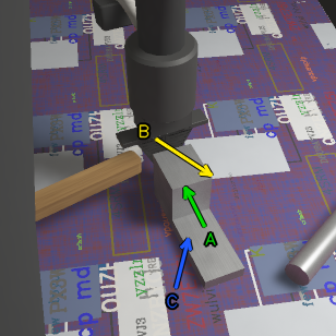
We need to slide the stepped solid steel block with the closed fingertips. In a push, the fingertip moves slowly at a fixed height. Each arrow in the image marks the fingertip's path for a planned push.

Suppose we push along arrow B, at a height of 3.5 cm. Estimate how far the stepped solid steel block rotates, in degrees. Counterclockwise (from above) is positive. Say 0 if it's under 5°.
-17

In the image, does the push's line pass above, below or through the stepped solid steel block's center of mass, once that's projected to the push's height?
Above it

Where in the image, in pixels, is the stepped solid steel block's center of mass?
(187, 201)

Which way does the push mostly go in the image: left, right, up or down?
right

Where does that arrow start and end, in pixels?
From (156, 139) to (210, 174)
